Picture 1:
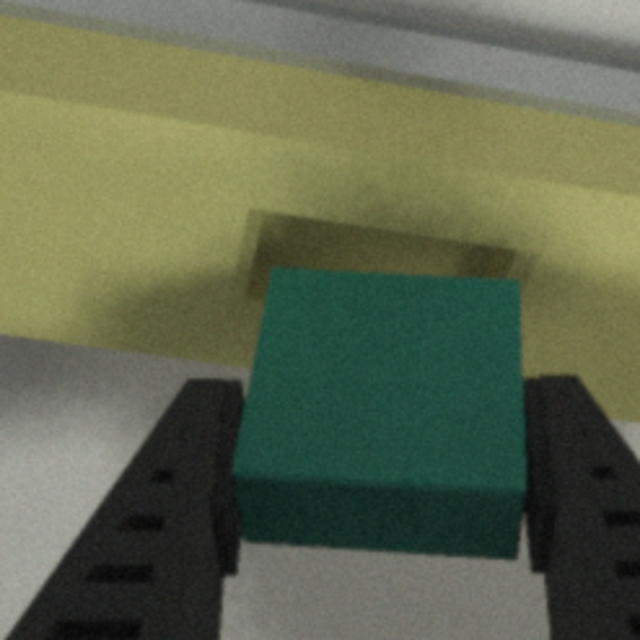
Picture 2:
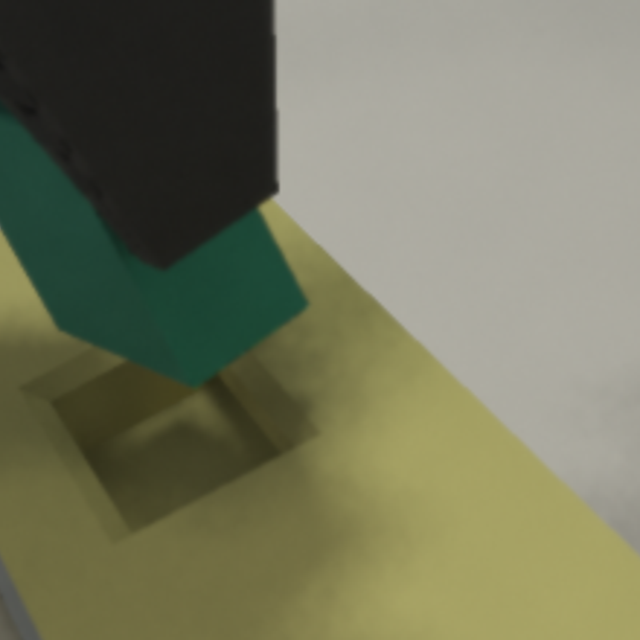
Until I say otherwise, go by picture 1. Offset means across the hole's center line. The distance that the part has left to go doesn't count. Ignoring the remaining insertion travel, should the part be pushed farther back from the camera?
Yes.

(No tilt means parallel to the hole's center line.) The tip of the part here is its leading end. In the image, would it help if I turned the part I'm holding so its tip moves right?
No

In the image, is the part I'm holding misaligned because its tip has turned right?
Yes

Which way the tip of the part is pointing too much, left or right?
It points too much to the right.

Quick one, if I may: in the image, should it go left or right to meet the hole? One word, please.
left

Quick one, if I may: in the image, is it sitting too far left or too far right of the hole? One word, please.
right

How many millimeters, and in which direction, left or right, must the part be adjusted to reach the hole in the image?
1.9 mm, left

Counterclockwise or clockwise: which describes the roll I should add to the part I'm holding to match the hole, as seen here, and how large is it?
Clockwise, 13.2°.

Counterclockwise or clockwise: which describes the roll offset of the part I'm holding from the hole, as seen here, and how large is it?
Counterclockwise, 13.2°.

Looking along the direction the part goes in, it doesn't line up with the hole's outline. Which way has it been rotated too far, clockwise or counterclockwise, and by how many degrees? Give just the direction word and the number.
counterclockwise 13.2
